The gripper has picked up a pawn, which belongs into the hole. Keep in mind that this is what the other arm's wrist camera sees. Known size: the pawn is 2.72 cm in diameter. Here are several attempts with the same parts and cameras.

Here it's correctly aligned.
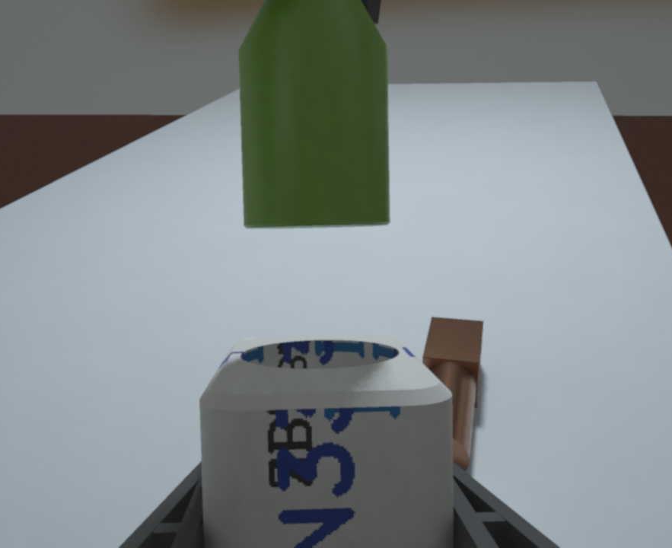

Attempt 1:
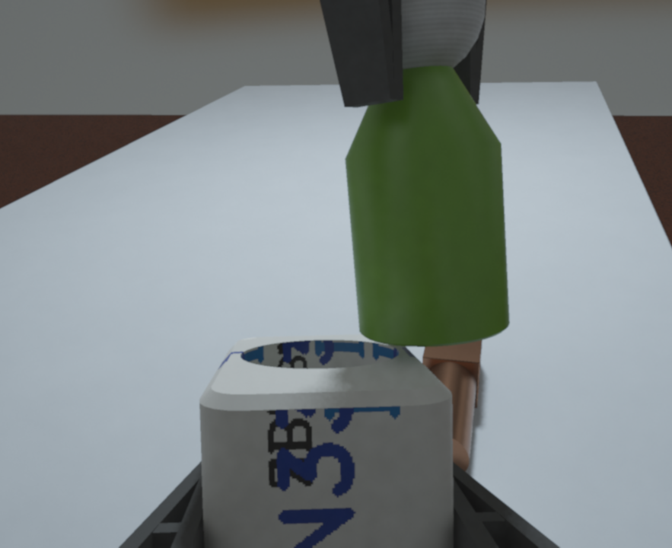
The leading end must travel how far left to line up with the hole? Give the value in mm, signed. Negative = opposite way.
21.1
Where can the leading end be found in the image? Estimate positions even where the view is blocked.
(432, 327)
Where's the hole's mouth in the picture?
(319, 352)

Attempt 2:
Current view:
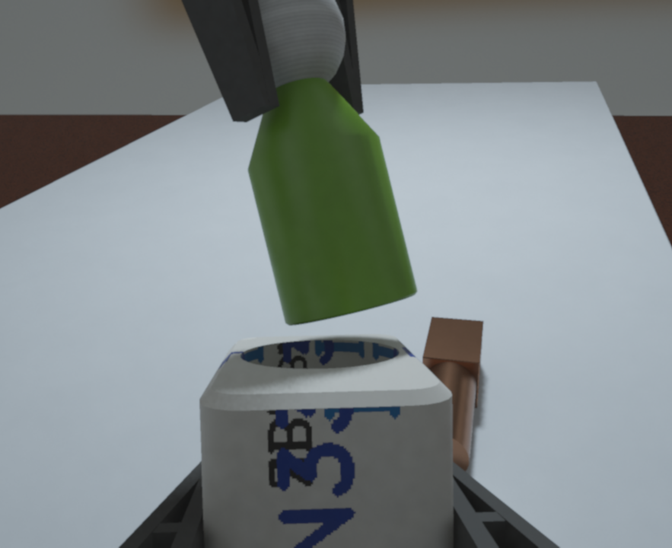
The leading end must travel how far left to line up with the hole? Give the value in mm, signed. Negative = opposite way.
6.4
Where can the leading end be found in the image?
(351, 309)
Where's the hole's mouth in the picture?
(319, 352)

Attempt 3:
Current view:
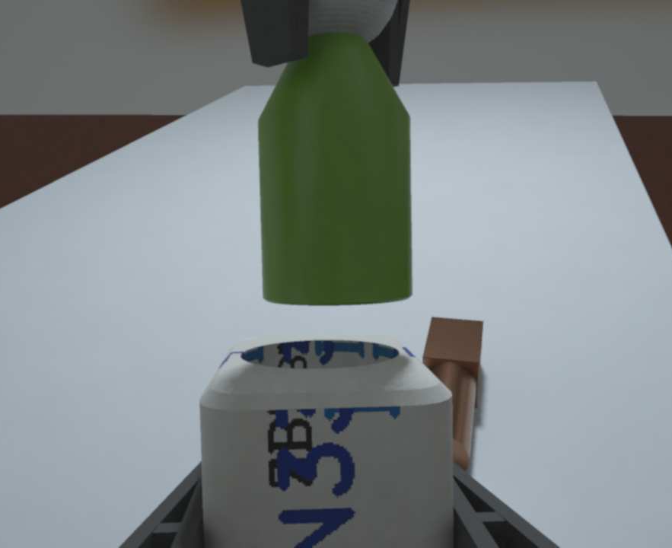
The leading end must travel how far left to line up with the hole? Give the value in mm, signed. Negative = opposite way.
3.5
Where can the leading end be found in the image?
(337, 298)
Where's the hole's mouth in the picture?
(319, 352)

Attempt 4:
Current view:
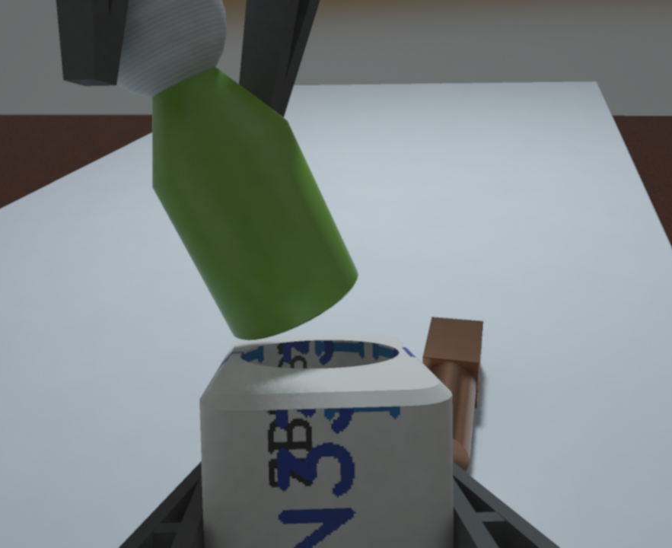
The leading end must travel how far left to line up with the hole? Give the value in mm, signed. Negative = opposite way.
-4.4
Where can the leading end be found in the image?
(295, 302)
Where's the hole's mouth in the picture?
(319, 352)

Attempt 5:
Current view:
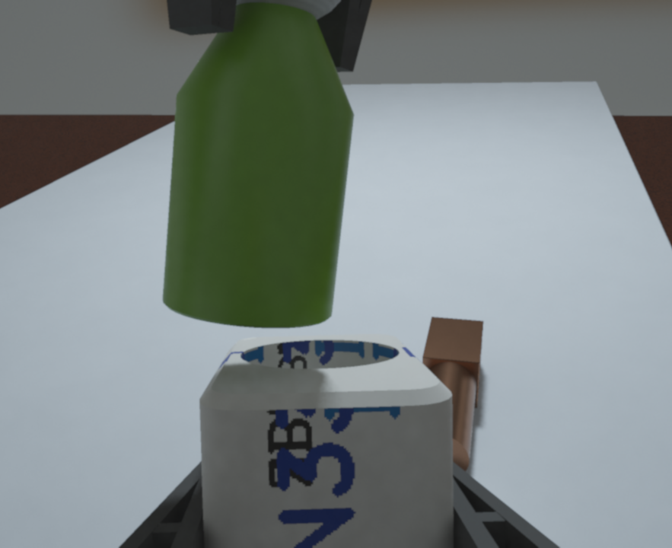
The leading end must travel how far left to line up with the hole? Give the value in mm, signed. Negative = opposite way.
-12.2
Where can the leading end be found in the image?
(248, 307)
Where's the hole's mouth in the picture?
(319, 352)
